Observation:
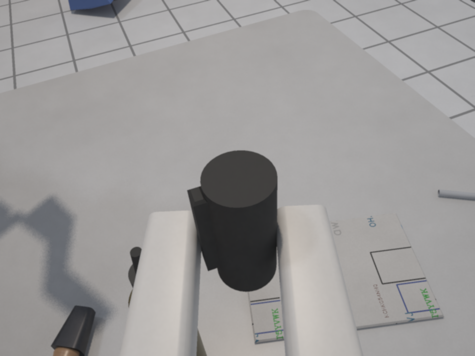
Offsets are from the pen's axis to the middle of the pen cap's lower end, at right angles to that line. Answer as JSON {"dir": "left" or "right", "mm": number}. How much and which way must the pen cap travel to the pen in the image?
{"dir": "left", "mm": 23.2}
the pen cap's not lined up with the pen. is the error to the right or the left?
to the right
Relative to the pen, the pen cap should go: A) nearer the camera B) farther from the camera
B
